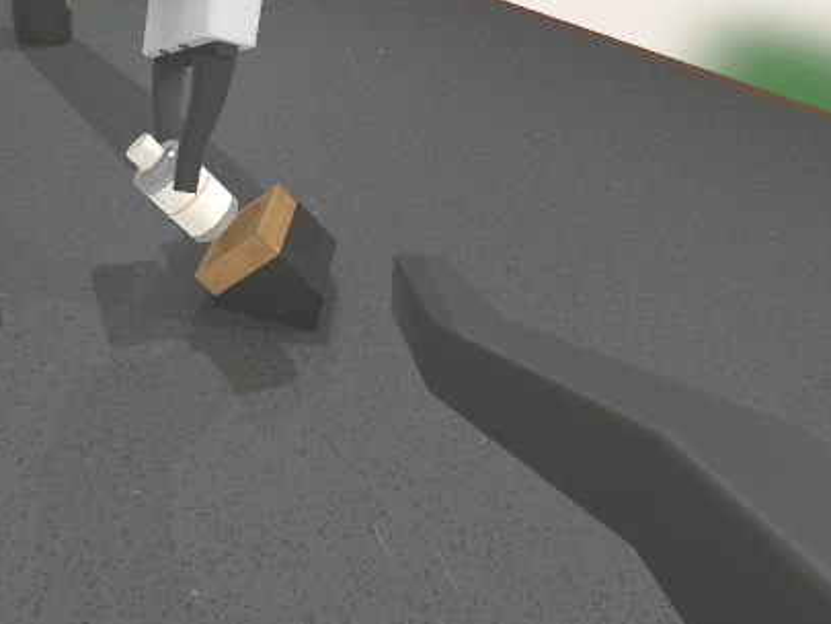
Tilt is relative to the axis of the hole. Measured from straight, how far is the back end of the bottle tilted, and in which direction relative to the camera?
11°, toward the camera

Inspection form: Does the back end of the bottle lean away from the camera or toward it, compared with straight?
The back end leans 11° toward the camera.

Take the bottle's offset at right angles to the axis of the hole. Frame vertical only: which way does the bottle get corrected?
Toward the top

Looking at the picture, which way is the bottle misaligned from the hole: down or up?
Down
